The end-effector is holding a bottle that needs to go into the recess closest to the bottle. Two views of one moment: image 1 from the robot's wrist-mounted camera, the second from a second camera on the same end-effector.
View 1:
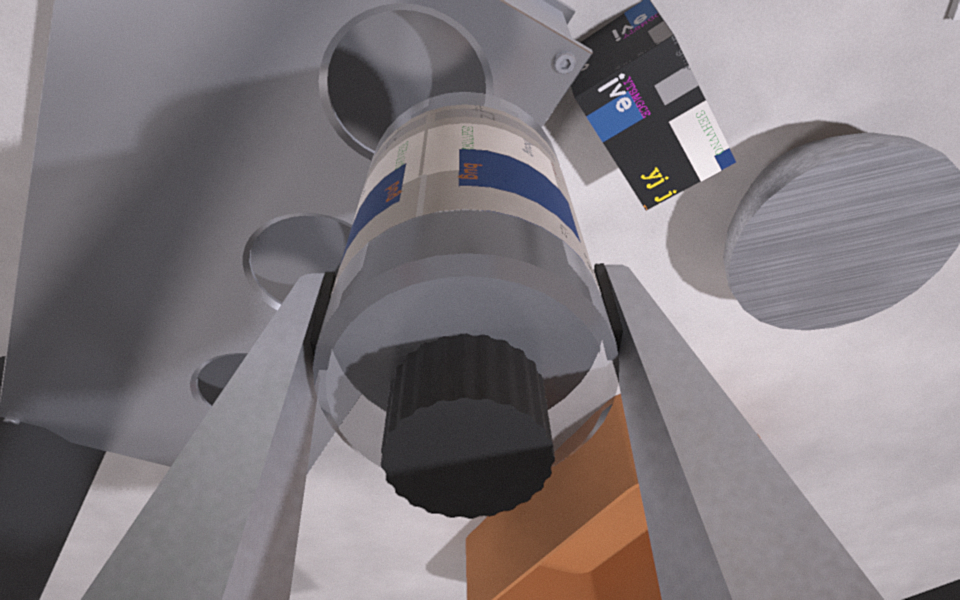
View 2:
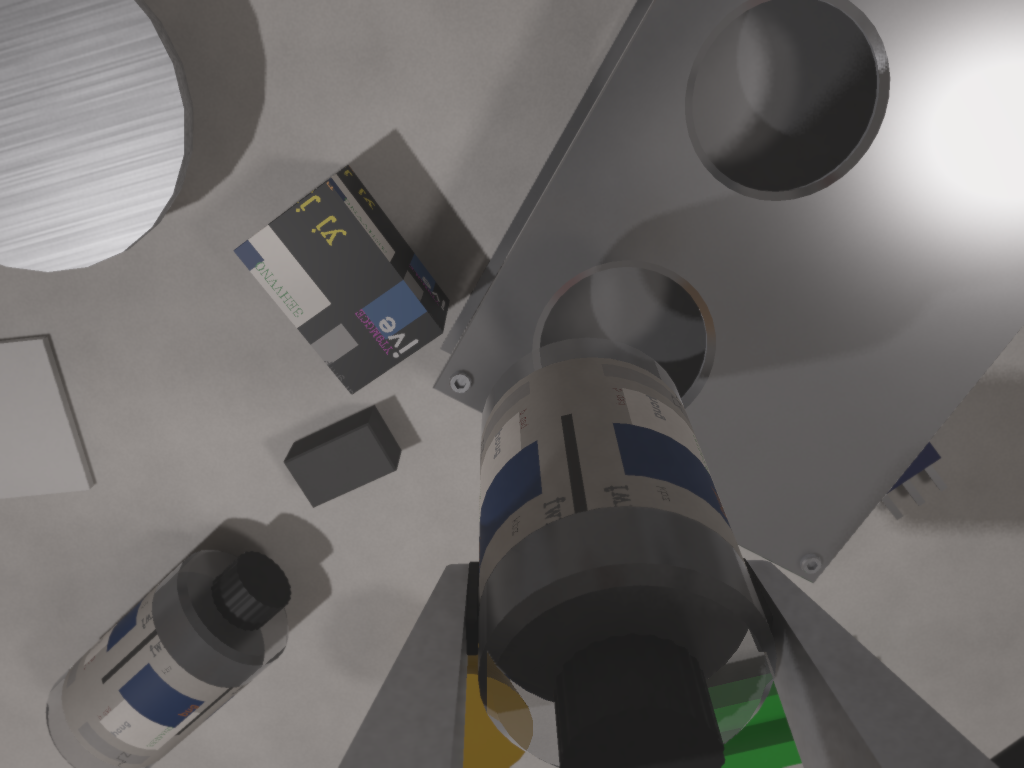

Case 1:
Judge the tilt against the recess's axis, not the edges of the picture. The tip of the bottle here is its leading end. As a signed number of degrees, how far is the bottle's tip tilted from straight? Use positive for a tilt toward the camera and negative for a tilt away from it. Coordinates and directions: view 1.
-8°
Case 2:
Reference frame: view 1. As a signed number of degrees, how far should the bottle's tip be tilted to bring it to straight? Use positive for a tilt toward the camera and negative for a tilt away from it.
+8°
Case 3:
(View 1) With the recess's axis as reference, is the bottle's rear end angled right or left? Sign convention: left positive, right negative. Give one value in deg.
1
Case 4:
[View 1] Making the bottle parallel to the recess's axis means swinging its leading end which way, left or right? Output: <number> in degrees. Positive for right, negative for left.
-1
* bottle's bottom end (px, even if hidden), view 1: (465, 183)
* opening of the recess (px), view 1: (407, 93)
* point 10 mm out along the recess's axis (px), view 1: (405, 110)
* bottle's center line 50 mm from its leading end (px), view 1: (466, 312)
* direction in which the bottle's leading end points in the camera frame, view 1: [-0.02, -0.56, 0.83]
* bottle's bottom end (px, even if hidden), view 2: (581, 423)
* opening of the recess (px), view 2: (623, 350)
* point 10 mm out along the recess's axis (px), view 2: (629, 363)
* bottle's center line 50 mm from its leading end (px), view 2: (611, 590)
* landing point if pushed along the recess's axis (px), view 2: (565, 350)
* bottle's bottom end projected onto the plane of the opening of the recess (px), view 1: (462, 93)
